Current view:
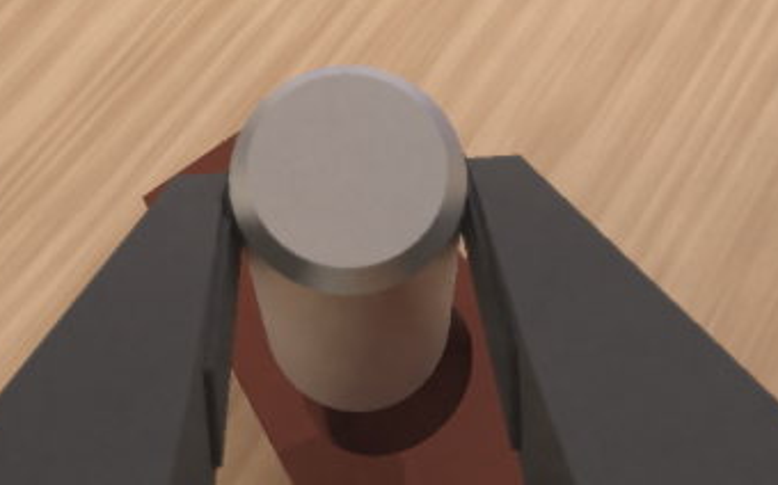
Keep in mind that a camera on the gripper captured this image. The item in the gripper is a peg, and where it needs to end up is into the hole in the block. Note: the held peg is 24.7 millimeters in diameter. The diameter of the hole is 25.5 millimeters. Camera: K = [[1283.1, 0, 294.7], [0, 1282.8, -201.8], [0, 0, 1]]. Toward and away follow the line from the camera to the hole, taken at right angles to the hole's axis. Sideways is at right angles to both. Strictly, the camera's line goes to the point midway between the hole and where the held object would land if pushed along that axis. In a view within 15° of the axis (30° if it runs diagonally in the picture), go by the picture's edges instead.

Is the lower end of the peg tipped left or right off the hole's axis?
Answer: Left
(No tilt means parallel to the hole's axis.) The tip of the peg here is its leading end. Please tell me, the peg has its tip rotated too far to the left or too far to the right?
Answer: Too far to the left.
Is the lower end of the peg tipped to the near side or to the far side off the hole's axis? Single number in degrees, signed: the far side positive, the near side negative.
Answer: 22
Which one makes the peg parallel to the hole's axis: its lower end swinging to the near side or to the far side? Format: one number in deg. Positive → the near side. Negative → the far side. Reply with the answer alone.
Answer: 22
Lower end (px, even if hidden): [356, 316]
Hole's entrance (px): [385, 364]
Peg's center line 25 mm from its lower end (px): [352, 255]
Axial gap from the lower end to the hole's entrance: 12.7 mm
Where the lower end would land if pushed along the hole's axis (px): [386, 364]
